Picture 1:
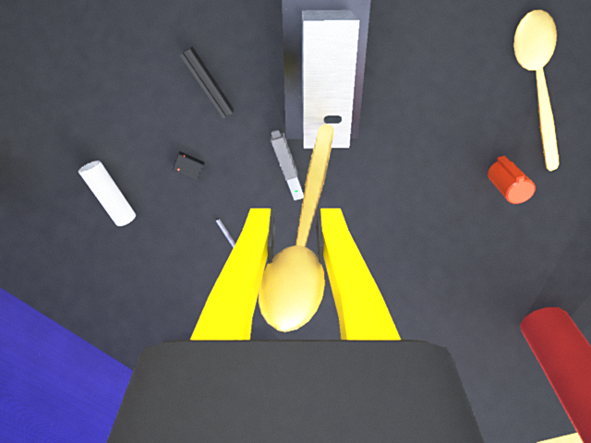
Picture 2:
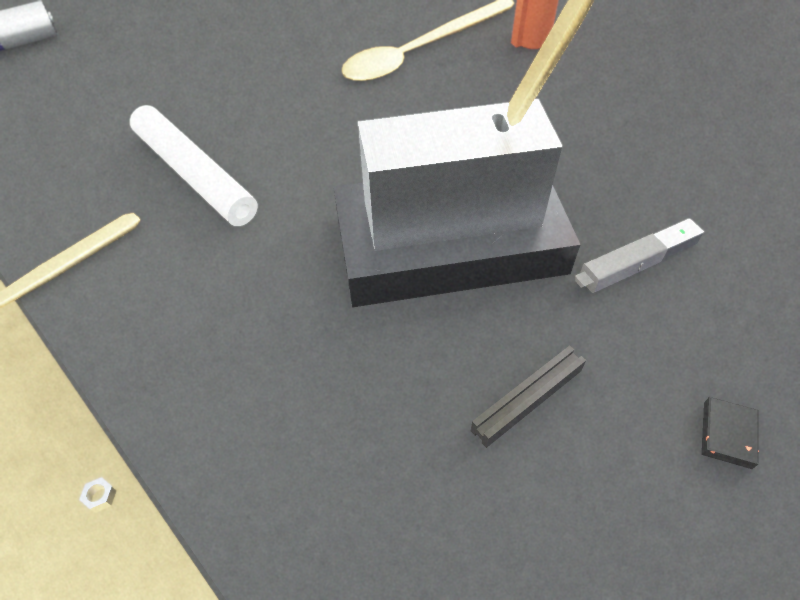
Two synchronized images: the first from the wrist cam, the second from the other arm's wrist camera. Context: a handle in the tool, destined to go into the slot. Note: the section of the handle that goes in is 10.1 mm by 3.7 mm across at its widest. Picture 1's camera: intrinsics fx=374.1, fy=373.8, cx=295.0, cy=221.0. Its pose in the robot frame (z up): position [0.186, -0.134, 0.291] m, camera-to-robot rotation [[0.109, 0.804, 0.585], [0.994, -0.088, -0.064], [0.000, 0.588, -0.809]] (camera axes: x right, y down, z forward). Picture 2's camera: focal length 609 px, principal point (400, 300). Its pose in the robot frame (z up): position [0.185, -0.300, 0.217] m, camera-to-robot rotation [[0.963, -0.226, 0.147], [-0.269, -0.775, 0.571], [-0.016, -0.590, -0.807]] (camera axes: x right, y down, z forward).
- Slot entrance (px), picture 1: (332, 119)
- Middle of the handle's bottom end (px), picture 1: (327, 125)
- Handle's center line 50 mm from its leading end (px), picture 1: (314, 181)
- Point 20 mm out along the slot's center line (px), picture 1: (335, 132)
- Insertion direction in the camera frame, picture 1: [0.00, -0.59, 0.81]
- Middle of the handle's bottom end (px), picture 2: (510, 120)
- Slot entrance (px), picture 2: (500, 122)
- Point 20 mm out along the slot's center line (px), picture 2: (506, 77)
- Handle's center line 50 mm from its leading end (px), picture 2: (576, 8)
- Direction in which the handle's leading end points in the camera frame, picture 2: [-0.26, 0.45, 0.86]
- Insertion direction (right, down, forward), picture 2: [0.02, 0.59, 0.81]
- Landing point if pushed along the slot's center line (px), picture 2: (509, 127)
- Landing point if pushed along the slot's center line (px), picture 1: (326, 123)

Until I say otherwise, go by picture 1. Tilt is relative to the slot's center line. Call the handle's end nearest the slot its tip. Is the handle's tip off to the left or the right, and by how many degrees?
The right, 14°

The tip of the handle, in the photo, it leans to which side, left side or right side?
right

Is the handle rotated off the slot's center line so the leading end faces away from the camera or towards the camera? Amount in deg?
Towards, 12 degrees

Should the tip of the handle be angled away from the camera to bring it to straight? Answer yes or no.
yes

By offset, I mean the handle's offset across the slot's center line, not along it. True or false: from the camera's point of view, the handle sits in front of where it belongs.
False

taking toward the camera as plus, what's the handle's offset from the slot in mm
-1.7 mm

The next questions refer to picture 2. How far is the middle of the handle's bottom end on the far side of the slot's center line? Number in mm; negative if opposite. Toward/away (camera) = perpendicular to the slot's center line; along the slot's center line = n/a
-2.4

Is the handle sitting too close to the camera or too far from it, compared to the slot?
Too close

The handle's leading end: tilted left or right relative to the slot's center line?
Left

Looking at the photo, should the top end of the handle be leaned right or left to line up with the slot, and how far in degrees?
Left, 17°
